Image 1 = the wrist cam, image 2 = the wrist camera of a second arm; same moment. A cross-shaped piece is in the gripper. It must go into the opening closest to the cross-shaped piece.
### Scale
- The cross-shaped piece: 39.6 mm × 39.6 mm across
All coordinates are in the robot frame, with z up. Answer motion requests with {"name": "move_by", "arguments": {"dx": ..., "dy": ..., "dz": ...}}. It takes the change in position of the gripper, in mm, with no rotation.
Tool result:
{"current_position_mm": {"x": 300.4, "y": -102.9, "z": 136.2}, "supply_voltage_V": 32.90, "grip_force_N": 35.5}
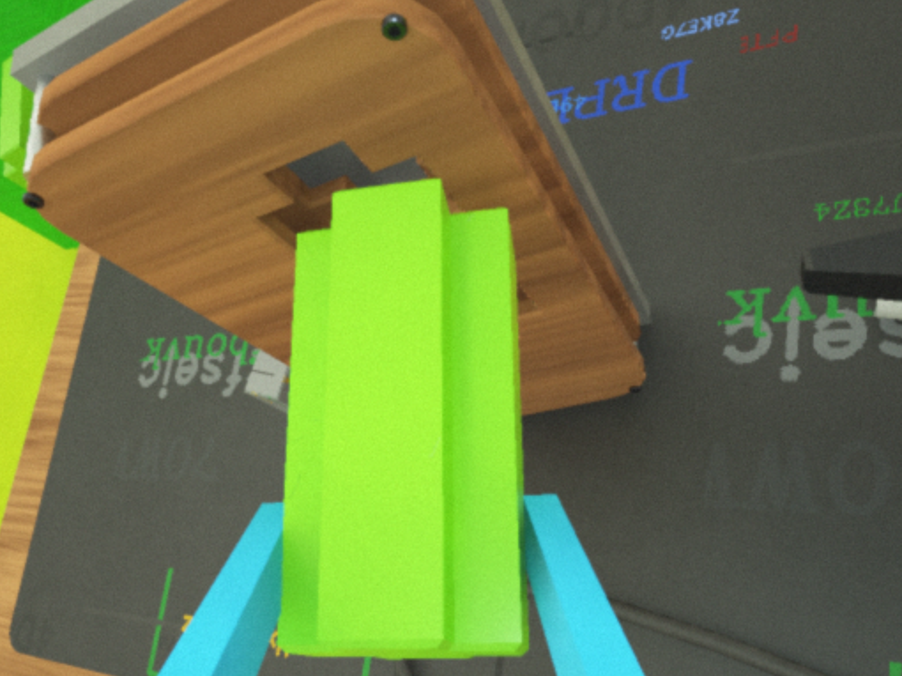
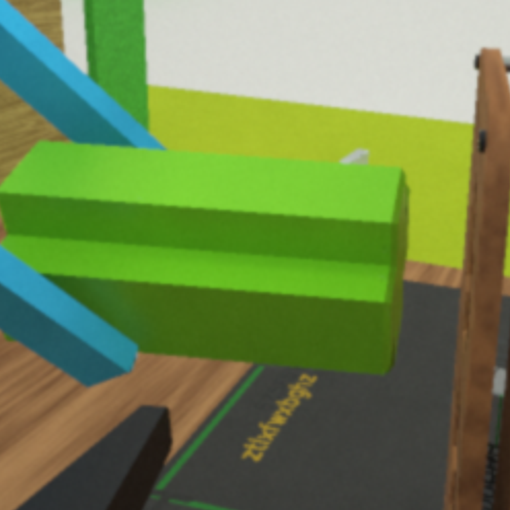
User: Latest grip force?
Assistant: 35.5 N
